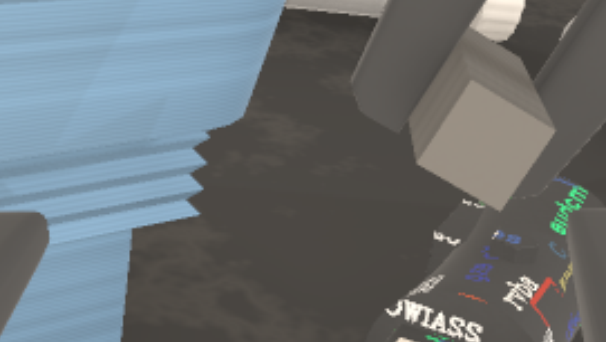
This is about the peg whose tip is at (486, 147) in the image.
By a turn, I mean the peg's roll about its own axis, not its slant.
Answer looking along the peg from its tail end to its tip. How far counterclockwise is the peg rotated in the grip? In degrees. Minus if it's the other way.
0

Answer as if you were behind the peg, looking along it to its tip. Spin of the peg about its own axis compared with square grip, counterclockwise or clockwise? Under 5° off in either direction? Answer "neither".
neither
